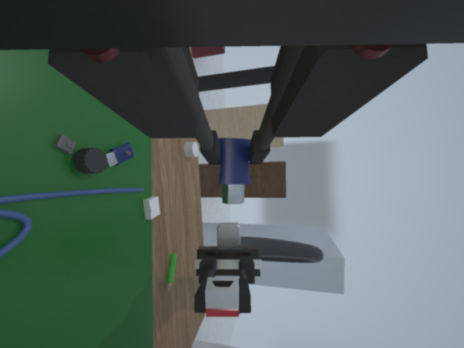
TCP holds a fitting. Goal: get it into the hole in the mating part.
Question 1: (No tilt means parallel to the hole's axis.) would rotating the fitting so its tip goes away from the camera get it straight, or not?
yes
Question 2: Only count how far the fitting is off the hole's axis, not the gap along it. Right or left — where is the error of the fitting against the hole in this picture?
Right
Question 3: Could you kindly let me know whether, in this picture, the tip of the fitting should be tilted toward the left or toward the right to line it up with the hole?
The tip should be tilted toward the right.
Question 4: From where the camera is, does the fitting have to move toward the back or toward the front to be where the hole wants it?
back
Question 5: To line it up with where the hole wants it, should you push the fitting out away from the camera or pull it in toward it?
Push out
